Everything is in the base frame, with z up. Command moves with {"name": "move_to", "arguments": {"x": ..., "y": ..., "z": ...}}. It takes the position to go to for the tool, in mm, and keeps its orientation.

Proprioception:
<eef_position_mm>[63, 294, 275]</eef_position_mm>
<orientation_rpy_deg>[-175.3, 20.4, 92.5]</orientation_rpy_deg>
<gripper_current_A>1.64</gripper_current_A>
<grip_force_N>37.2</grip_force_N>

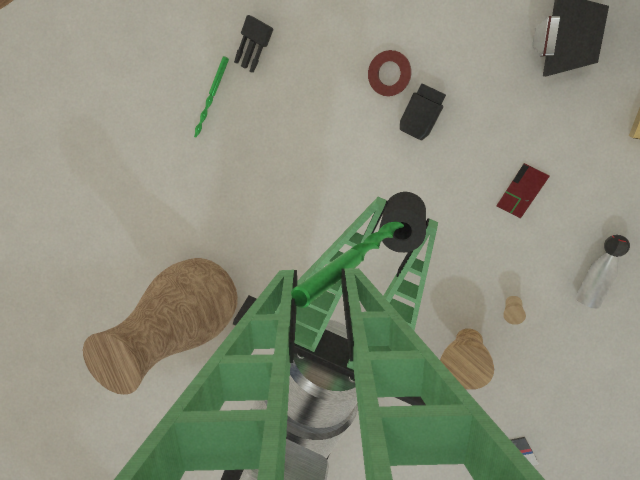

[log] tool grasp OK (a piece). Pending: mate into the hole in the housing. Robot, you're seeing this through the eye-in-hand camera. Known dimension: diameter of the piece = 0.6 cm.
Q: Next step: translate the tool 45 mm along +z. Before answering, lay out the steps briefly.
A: Now at [63, 294, 275]
Move by [0, 0, 45]
x: 63 + 0 = 63
y: 294 + 0 = 294
z: 275 + 45 = 320
=> {"name": "move_to", "arguments": {"x": 63, "y": 294, "z": 320}}
